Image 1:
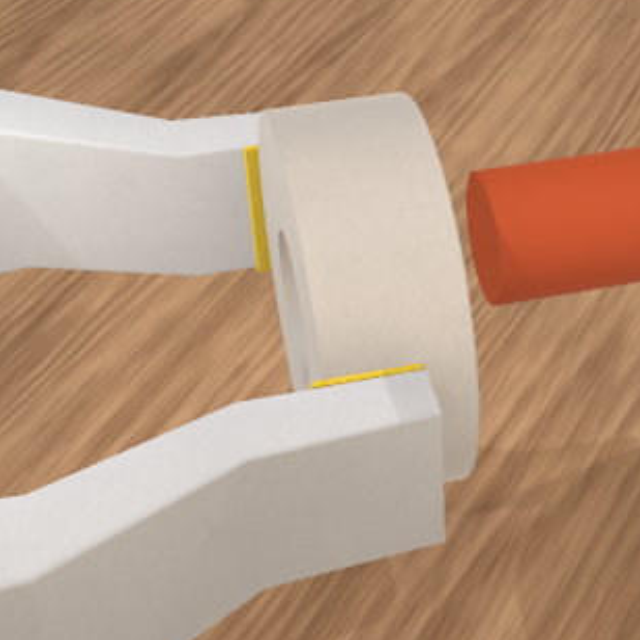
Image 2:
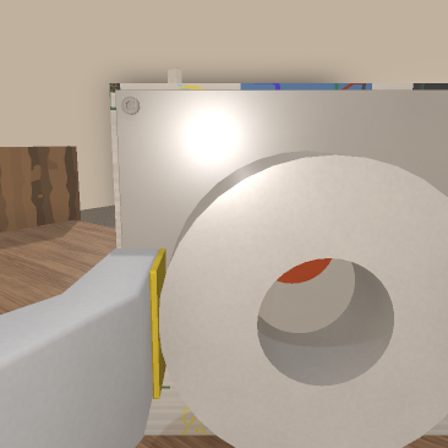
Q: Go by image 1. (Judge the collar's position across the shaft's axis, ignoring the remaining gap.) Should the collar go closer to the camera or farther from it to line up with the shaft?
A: Closer

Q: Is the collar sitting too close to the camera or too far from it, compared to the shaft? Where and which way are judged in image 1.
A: Too far

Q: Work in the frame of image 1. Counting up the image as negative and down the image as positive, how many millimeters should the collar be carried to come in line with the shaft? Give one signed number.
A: -5.8 mm
